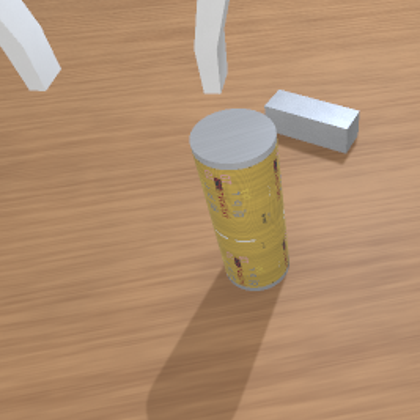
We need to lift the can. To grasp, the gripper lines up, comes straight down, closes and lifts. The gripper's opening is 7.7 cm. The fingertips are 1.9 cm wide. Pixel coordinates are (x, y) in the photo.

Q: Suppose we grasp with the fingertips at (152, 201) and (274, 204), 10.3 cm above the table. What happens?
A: It slips out as the fingers close.
